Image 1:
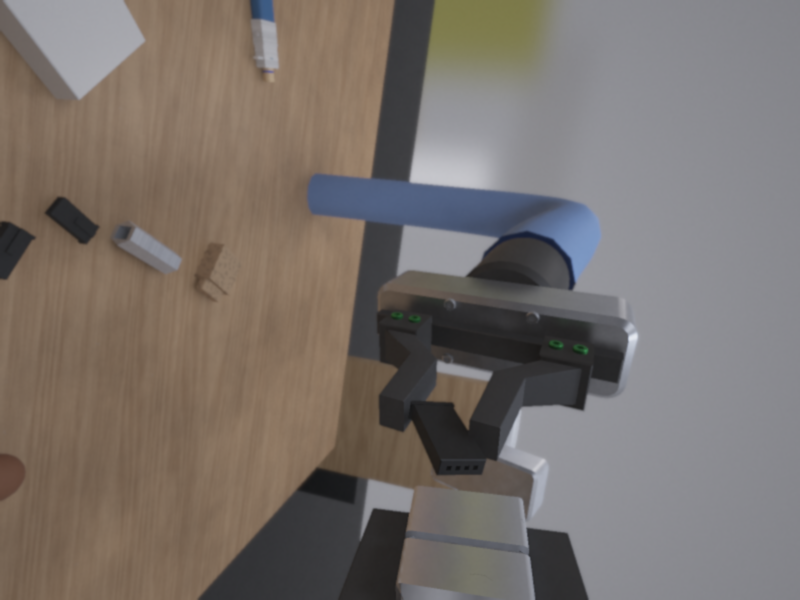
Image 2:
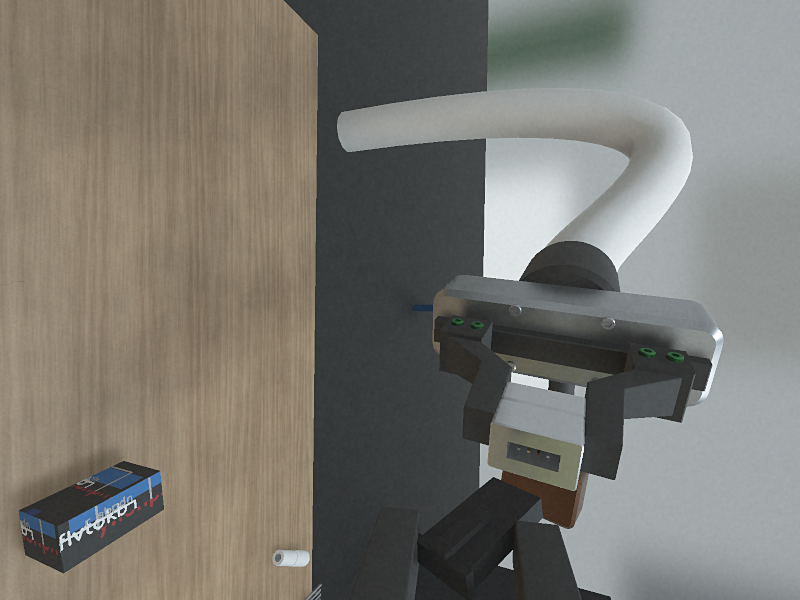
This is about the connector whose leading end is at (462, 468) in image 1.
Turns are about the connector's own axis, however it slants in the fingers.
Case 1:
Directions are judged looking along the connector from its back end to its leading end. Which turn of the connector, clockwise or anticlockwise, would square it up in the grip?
Clockwise
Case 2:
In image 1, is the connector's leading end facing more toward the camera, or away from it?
Toward
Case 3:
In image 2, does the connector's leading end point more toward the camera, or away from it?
Away
